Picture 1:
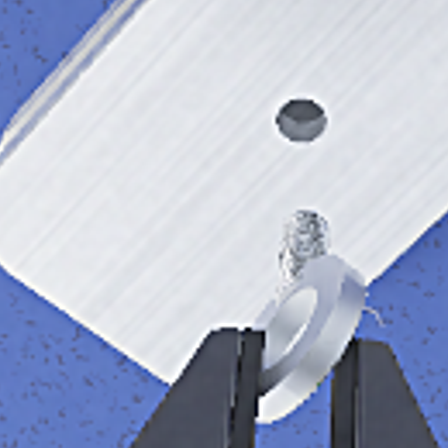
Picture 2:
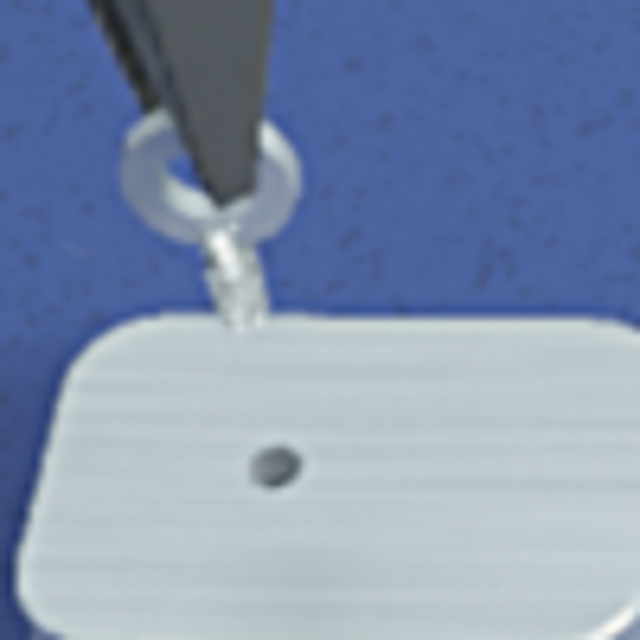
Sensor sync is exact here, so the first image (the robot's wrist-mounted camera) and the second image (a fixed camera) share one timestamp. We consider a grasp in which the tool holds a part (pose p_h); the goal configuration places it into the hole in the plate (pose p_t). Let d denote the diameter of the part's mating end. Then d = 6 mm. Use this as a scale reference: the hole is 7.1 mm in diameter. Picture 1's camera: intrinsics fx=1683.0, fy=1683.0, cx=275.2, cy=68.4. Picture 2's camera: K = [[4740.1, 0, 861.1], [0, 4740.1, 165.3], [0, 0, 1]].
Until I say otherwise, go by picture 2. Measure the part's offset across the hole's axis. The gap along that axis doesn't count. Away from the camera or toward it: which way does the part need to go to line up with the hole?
toward
